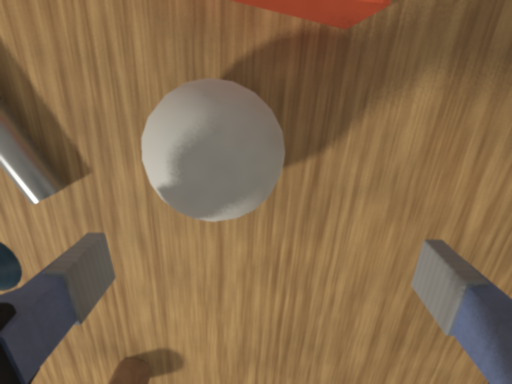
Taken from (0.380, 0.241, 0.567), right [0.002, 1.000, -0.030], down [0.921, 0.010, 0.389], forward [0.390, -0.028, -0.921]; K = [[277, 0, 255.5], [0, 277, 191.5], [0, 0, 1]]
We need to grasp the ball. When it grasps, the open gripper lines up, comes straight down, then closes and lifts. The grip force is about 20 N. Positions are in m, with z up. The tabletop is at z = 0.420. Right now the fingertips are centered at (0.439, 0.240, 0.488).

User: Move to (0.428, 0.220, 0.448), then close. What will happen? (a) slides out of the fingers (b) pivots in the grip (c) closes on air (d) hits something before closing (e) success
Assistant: e

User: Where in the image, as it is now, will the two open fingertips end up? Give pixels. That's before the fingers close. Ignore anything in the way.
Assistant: (106, 184) and (332, 188)

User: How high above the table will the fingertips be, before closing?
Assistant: 0.028 m
